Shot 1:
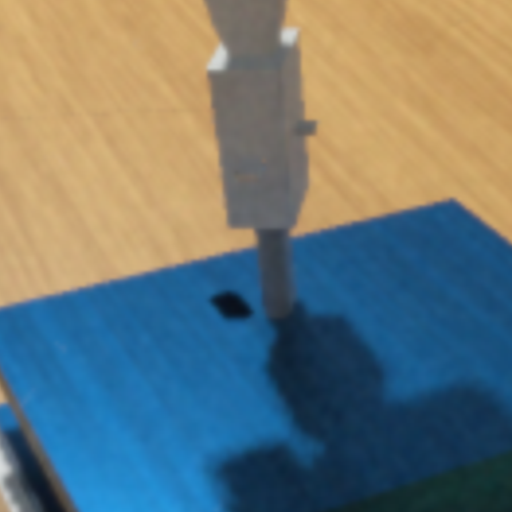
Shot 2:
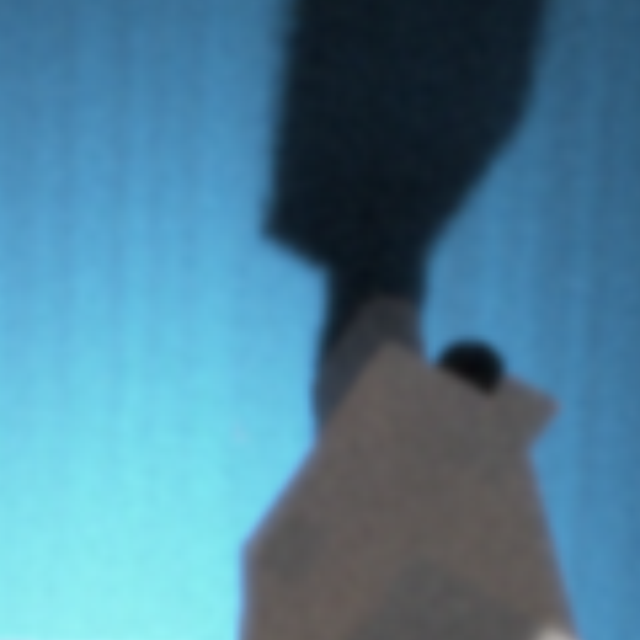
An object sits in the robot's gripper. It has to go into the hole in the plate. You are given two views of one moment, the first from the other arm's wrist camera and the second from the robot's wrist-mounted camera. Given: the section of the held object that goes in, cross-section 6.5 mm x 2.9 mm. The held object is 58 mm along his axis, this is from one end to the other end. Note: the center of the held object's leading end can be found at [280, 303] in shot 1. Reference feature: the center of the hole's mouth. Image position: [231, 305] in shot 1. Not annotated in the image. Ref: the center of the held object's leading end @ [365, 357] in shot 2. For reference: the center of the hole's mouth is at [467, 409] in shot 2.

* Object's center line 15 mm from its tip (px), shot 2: [384, 535]

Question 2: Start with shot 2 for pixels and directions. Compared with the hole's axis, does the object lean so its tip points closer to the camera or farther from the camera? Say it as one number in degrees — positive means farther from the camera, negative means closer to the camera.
0
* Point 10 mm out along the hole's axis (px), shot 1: [221, 219]
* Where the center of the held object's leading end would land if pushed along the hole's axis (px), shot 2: [365, 355]
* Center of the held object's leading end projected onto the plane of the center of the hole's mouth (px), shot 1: [280, 305]
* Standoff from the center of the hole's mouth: 0.2 mm
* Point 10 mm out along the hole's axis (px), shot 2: [485, 527]

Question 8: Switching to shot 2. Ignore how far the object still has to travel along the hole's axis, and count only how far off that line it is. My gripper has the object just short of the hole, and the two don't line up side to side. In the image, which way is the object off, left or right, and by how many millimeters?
Left, 4.1 mm

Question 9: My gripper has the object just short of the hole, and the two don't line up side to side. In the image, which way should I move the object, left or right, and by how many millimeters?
Right, 4.1 mm

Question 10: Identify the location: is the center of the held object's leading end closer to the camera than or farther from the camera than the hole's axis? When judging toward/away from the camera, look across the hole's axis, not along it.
Closer

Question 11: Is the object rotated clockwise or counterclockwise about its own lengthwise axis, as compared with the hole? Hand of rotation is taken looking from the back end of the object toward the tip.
Clockwise

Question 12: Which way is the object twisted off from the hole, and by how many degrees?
Clockwise, 31°
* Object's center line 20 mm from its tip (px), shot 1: [262, 126]
